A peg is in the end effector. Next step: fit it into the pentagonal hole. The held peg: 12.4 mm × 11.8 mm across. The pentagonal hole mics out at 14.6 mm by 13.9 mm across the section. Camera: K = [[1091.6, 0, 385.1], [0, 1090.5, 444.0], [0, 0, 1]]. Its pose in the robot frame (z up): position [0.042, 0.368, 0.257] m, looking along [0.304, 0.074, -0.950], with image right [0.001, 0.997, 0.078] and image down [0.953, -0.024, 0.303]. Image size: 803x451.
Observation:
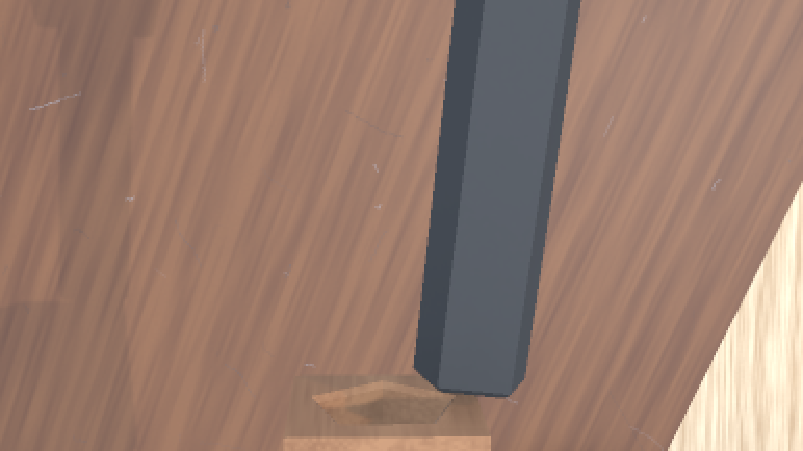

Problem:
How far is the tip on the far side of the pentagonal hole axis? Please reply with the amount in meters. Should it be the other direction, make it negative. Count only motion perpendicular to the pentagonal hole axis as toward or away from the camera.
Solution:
0.0015

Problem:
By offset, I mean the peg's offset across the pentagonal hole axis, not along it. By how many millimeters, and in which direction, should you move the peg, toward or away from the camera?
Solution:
1.5 mm toward the camera

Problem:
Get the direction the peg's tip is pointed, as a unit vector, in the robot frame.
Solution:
[0.99, -0.10, -0.03]

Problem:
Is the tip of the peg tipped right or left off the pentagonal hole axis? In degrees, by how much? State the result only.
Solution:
left, 6°

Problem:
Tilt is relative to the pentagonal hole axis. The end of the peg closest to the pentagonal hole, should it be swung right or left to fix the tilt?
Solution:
It should be swung right.

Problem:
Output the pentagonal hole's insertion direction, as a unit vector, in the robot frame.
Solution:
[1.00, 0.00, -0.05]

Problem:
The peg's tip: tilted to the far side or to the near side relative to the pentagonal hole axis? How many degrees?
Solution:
near side, 2°

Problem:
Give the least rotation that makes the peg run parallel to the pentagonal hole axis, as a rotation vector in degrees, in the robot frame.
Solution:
[0, 1, 6]

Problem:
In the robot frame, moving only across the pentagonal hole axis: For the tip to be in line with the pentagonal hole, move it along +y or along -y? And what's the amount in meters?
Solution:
-y, 0.0093 m

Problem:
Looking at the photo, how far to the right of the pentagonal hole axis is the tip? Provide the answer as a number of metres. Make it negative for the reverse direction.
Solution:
0.0092

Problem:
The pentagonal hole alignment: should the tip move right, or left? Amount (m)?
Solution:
left, 0.0092 m
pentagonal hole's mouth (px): (384, 403)
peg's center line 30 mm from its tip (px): (507, 95)
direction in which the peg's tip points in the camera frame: [-0.10, 0.94, 0.32]
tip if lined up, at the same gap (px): (384, 386)
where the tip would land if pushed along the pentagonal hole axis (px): (469, 400)
